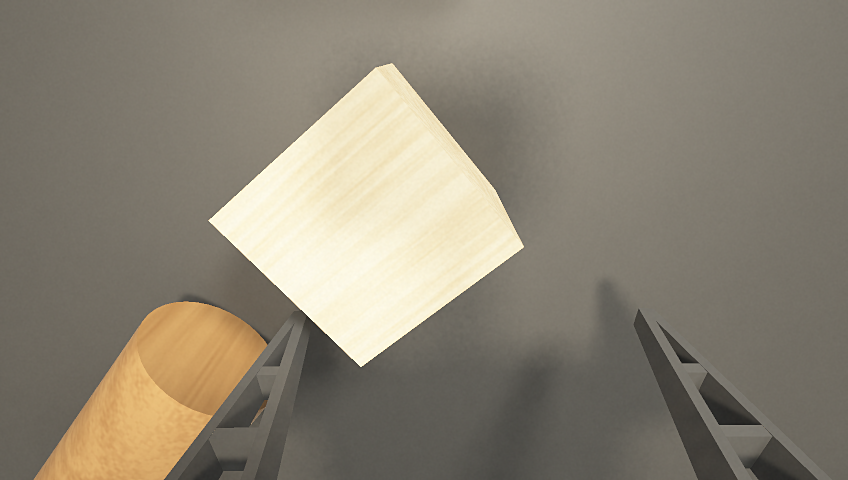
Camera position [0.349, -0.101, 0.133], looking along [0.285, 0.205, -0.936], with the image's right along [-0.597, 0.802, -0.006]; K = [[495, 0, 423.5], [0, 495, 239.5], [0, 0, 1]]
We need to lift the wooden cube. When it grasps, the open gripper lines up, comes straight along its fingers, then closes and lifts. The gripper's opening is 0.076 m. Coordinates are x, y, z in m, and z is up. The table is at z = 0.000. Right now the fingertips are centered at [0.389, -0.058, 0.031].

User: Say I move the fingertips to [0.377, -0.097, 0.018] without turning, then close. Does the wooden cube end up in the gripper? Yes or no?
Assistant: Yes

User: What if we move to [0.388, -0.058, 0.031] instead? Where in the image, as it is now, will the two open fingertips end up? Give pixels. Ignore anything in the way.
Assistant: [311, 316] and [638, 313]

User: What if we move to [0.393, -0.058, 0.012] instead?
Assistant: [317, 294] and [597, 292]

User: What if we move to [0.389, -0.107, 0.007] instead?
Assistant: [168, 170] and [462, 167]

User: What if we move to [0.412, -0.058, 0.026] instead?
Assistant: [267, 370] and [564, 368]

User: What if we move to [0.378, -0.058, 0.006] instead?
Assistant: [352, 243] and [629, 241]

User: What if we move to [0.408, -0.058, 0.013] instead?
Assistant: [289, 332] and [562, 331]
